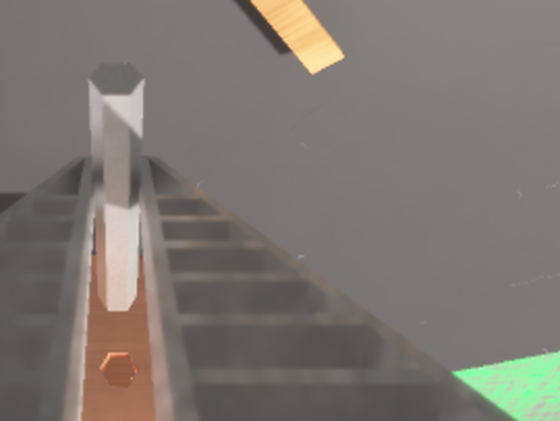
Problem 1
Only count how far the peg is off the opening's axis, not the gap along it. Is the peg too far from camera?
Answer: Yes
